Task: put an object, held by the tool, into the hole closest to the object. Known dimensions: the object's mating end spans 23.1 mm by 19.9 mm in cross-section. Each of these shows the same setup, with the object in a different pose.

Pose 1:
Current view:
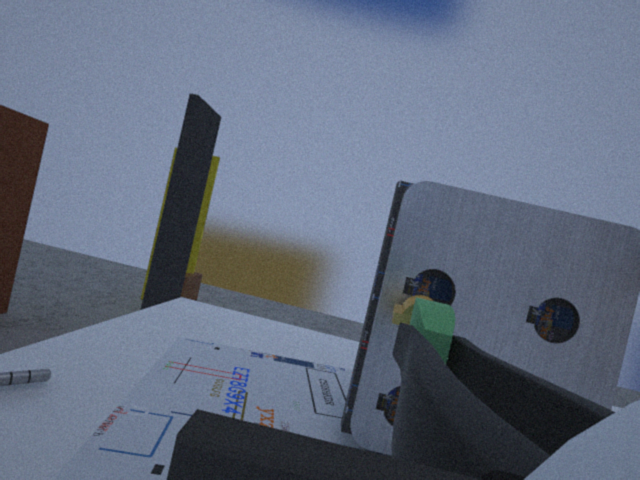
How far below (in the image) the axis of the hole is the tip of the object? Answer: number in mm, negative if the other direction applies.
+11.1
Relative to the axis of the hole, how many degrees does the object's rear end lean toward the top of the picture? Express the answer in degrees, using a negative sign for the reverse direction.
0
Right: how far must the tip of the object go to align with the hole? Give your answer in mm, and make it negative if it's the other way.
+7.7
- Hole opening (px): (432, 291)
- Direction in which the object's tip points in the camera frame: [0.19, 0.00, 0.98]

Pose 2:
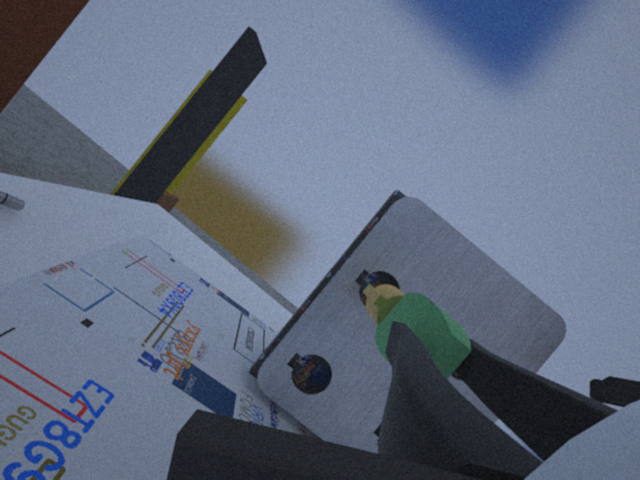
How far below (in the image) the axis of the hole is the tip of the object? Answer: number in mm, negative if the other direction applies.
+1.8
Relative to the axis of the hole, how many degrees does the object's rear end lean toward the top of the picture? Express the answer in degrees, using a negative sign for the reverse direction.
-3
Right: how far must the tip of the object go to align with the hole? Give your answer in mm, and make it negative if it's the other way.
+1.6
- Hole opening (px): (379, 291)
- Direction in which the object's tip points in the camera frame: [-0.07, -0.08, 0.99]

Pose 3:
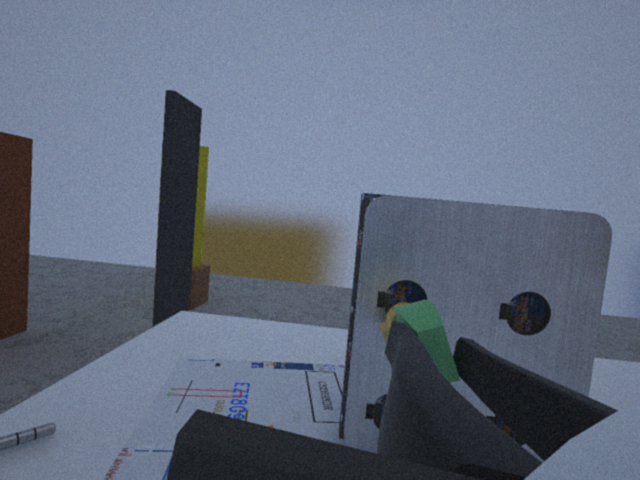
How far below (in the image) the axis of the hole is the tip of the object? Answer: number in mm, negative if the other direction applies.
+8.2
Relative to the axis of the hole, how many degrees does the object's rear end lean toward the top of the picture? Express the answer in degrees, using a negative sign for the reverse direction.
+8
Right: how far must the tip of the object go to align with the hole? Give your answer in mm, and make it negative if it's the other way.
+1.7
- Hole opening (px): (405, 301)
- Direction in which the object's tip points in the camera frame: [0.08, 0.07, 0.99]
